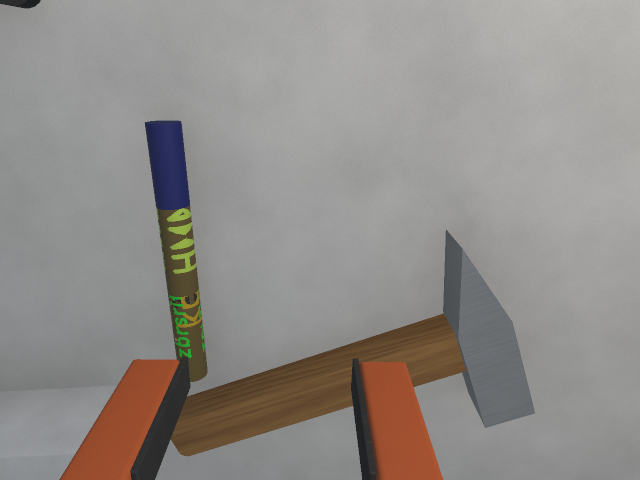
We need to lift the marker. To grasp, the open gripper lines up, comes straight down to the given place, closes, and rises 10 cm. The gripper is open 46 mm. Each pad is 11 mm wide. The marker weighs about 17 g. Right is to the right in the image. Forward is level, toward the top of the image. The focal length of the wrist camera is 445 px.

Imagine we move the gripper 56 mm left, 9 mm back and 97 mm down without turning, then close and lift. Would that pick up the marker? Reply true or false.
false
